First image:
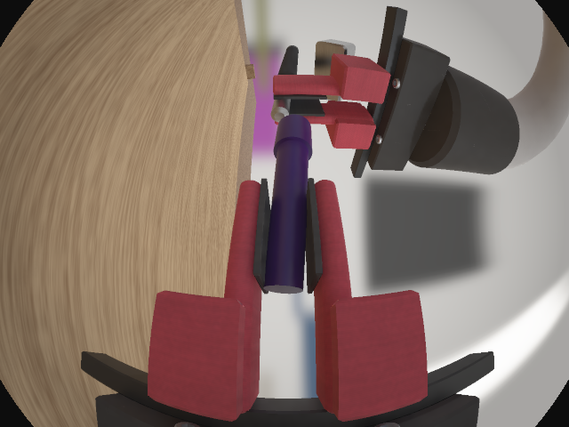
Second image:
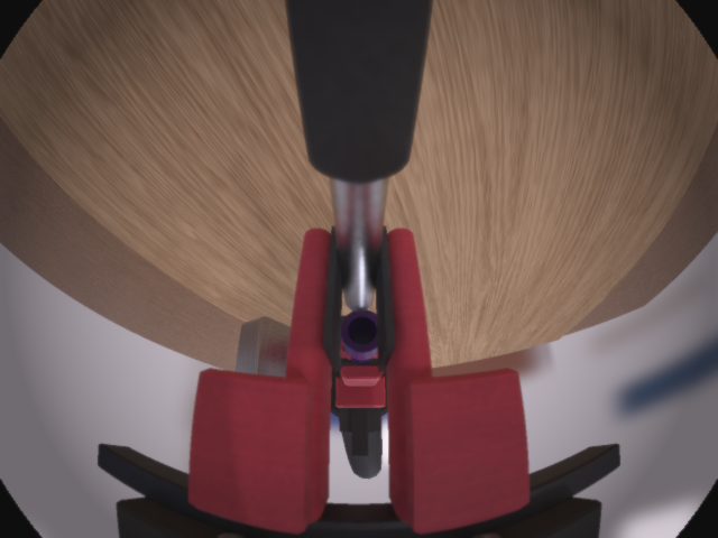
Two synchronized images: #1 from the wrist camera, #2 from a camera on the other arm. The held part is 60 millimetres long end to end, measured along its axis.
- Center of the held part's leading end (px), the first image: [294, 128]
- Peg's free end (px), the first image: [279, 116]
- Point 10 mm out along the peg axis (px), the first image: [277, 129]
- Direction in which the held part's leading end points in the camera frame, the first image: [0.07, -0.83, 0.55]
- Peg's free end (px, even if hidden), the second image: [358, 300]
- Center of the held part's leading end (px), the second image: [362, 330]
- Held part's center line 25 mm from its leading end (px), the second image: [361, 346]
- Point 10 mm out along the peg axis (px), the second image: [358, 312]
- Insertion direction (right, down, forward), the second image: [0.00, -0.48, -0.88]
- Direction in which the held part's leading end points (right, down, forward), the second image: [0.00, -0.48, -0.88]
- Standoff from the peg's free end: 7.4 mm
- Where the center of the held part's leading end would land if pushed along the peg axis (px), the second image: [362, 323]
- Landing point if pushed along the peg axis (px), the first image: [294, 119]
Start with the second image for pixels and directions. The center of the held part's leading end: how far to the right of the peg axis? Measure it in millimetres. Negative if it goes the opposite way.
1.1
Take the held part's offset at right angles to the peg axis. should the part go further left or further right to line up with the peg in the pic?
further left
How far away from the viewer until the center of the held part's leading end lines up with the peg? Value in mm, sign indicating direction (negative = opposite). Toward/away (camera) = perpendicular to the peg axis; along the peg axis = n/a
6.5
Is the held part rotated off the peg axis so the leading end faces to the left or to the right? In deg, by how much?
0.0 degrees
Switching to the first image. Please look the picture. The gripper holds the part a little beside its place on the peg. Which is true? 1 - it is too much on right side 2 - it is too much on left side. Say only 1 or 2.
1
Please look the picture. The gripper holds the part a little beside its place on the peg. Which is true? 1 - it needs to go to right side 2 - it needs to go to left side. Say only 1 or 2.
2
